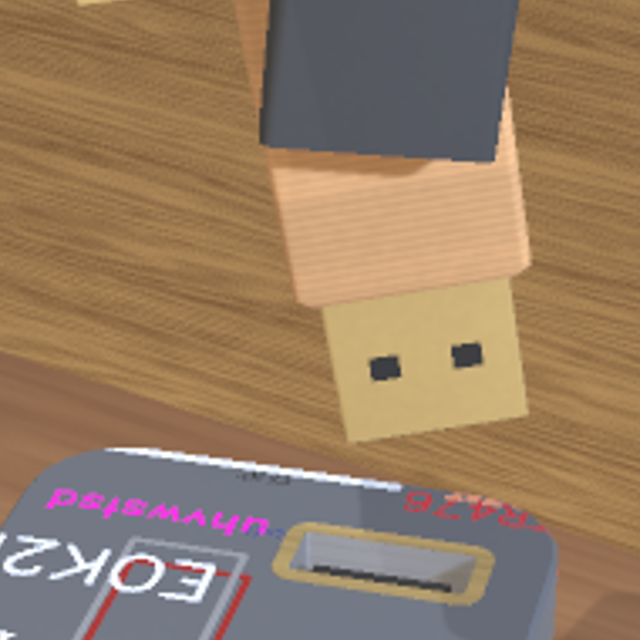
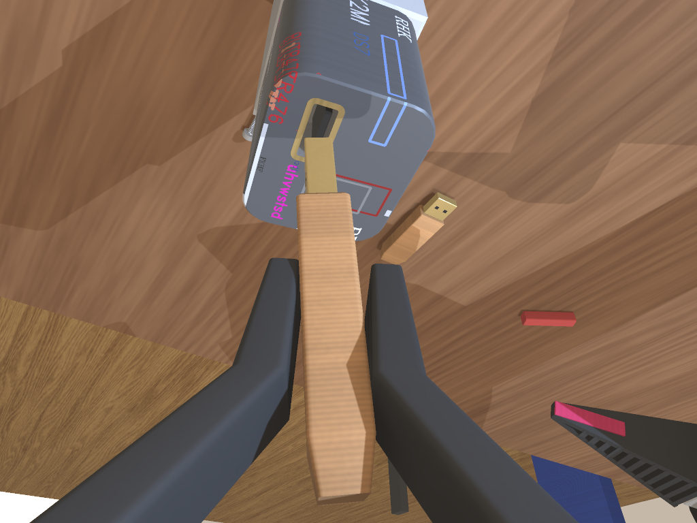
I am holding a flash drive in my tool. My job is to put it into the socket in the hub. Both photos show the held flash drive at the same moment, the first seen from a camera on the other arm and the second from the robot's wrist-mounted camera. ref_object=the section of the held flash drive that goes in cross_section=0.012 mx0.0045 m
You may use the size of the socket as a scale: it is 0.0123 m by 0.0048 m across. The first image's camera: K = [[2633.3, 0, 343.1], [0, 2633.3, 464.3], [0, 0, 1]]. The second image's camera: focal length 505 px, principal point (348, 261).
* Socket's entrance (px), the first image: (383, 563)
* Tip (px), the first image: (435, 412)
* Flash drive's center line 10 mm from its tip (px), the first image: (414, 286)
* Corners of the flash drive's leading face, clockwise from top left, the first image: (343, 406), (522, 378), (529, 418), (346, 446)
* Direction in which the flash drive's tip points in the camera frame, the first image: [0.15, 0.78, 0.60]
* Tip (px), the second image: (317, 161)
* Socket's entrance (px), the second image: (316, 133)
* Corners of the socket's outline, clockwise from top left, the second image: (314, 103), (339, 110), (319, 161), (296, 154)
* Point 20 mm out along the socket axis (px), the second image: (313, 207)
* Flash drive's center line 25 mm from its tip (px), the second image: (327, 293)
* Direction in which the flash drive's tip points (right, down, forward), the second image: [-0.09, -0.86, 0.50]
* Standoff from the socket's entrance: 0.0122 m
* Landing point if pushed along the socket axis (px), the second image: (319, 119)
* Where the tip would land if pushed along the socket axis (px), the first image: (430, 566)

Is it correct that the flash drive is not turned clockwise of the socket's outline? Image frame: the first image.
Yes

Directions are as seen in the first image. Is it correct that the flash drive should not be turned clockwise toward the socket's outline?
No

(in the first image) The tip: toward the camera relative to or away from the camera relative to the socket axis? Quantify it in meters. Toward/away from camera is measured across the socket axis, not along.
0.0002 m toward

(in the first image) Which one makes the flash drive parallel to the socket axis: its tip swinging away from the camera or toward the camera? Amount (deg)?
5 deg toward

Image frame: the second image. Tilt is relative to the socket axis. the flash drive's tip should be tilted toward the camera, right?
no

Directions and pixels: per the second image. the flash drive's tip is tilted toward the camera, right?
yes
